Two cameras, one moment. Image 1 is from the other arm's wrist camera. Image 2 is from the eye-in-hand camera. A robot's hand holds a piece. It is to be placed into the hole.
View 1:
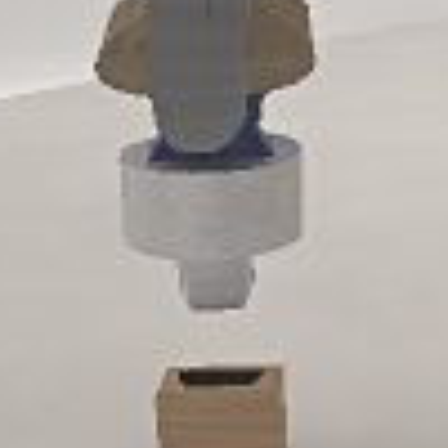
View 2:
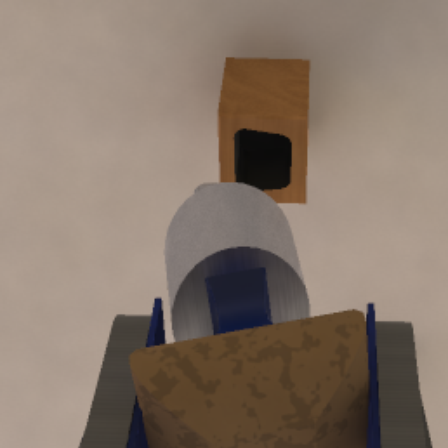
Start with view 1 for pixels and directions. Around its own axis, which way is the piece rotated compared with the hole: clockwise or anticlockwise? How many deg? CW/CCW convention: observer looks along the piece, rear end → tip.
anticlockwise, 4.8°

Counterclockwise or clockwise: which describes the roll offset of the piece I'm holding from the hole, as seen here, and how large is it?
Counterclockwise, 4.8°.

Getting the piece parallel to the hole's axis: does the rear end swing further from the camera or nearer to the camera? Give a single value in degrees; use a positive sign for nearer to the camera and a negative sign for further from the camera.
-11.6

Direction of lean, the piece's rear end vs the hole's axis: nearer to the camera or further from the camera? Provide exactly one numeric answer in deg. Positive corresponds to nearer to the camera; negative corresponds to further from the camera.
11.6

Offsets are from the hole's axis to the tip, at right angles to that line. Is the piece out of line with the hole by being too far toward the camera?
No
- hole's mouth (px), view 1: (220, 377)
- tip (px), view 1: (217, 301)
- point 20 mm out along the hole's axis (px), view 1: (213, 241)
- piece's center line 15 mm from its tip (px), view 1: (212, 205)
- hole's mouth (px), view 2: (262, 161)
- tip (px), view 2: (221, 205)
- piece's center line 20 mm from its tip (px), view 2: (238, 302)
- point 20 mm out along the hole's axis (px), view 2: (255, 251)
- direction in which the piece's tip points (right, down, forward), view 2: [-0.18, -0.53, 0.83]
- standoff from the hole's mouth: 0.99 cm
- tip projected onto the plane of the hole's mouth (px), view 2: (226, 163)
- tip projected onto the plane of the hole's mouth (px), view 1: (220, 367)

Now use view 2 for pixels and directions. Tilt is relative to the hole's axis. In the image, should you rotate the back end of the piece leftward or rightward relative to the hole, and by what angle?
Leftward, 11.4°

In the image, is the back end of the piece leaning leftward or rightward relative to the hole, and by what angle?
Rightward, 11.4°

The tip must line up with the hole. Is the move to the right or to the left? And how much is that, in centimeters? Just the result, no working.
right, 0.56 cm

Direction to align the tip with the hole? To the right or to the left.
right
